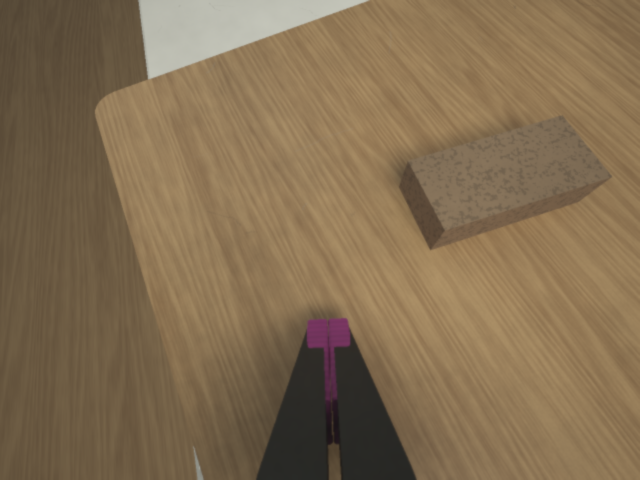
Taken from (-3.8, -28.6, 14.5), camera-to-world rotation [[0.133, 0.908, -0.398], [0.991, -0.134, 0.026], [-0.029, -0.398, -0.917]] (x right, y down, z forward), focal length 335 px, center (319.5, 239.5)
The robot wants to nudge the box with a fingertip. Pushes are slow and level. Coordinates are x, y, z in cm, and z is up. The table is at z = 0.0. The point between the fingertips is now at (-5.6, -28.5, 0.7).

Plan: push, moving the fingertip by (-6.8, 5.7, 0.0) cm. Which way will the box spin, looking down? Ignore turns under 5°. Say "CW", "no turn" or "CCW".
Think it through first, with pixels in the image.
The push goes from (328, 338) to (426, 177).
In the image, it goes mostly up.
The center of mass is at (496, 182). Projected to the push's height, it's at (493, 186).
The push's line passes left of the center of mass.
Pushing up, left of the center of mass, turns it clockwise.
Answer: CW

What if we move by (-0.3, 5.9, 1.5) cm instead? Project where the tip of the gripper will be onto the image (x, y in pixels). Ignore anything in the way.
(487, 300)

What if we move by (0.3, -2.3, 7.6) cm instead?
(203, 317)
